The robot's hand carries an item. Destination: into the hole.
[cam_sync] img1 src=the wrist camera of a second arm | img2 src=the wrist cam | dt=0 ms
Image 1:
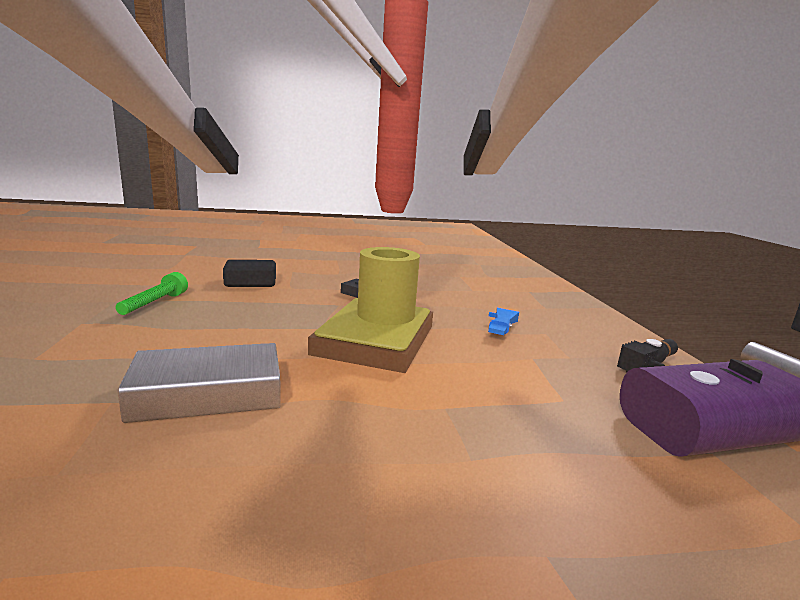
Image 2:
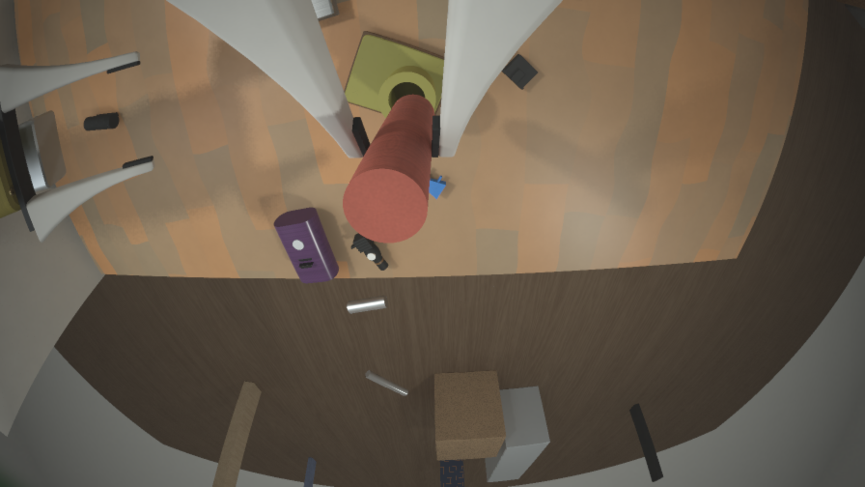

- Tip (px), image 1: (392, 211)
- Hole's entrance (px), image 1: (389, 253)
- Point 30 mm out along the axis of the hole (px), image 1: (393, 198)
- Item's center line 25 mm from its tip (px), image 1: (395, 164)
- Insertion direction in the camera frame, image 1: [-0.07, 0.95, 0.31]
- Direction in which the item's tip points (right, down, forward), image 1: [-0.07, 0.93, 0.35]
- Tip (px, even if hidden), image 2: (414, 109)
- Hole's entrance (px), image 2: (406, 99)
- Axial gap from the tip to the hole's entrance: 22.5 mm
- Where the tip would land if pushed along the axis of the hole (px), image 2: (416, 100)
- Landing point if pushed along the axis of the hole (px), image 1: (390, 251)

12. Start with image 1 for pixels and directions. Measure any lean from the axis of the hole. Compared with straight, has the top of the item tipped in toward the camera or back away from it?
It has tipped 2 degrees in toward the camera.

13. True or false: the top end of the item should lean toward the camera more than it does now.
False

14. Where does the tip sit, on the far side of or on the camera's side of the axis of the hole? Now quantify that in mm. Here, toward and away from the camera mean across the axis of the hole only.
5.4 mm to the far side

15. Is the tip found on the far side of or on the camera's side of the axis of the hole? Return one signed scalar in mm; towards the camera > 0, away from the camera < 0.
-5.4

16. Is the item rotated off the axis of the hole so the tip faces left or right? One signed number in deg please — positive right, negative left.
0
